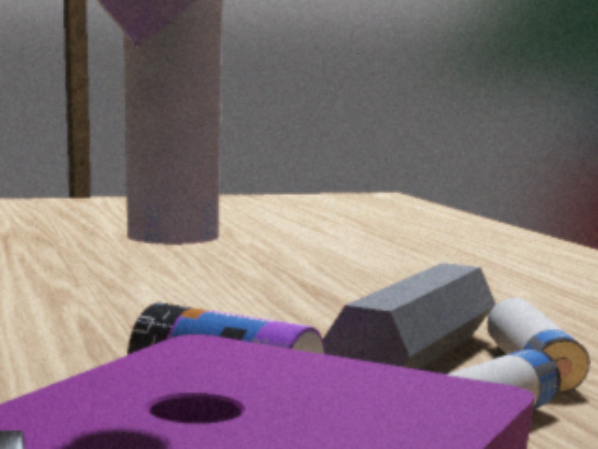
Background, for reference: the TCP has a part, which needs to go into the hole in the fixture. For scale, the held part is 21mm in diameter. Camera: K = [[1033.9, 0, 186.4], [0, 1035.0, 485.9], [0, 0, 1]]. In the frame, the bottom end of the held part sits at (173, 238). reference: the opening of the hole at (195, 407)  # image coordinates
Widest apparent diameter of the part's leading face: 92 px
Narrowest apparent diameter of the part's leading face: 14 px
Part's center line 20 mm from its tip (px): (172, 145)
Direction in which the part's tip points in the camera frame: [0.00, 0.93, 0.38]
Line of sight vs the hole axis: 72°
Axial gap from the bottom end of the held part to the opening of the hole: 38.5 mm
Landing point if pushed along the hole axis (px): (171, 400)
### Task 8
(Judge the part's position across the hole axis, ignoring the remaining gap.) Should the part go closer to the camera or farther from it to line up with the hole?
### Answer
Closer
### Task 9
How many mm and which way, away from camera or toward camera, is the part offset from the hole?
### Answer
5.6 mm away from the camera.
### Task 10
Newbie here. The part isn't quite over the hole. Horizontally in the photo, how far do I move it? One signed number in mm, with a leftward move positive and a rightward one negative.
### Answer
-5.7 mm
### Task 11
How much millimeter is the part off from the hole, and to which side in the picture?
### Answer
5.7 mm to the left
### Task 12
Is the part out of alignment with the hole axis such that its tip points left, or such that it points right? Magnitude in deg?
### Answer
1° right
